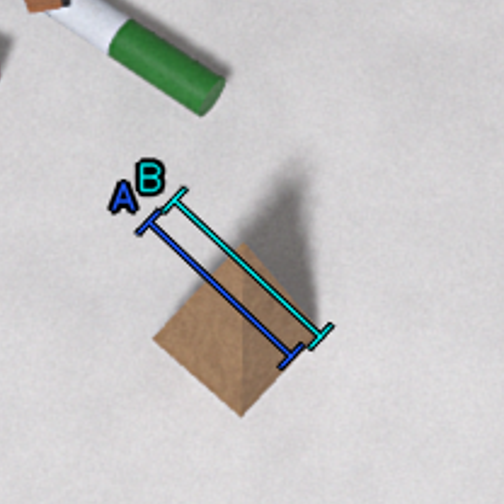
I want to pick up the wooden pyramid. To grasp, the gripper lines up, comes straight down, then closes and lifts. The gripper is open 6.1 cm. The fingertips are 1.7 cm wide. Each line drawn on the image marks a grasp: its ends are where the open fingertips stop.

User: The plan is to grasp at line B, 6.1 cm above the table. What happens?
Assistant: It's held firmly, and lifts cleanly.
